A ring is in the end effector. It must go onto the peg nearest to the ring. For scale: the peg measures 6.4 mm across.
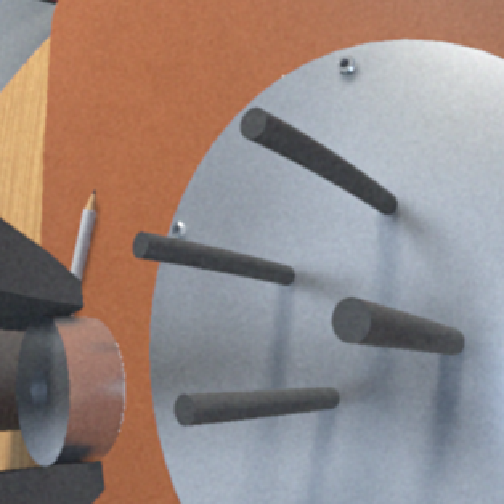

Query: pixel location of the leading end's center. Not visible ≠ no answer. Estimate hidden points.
(88, 389)

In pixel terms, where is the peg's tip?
(184, 410)

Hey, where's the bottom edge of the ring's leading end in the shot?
(91, 460)

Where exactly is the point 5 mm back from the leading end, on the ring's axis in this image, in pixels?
(63, 390)

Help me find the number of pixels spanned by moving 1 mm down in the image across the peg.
5.1

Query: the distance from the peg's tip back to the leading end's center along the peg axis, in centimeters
1.87 cm

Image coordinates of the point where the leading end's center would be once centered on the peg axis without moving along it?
(100, 416)

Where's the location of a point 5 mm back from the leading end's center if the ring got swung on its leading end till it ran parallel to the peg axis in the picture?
(63, 390)

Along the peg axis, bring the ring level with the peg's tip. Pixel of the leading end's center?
(170, 386)

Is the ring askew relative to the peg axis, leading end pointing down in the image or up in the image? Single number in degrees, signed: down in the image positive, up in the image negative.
+1

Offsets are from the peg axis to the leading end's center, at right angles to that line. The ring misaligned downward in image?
No

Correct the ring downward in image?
Yes

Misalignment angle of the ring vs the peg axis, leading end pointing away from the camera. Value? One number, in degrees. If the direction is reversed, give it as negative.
0

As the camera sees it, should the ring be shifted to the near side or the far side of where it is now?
the near side

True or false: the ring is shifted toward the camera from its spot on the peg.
False
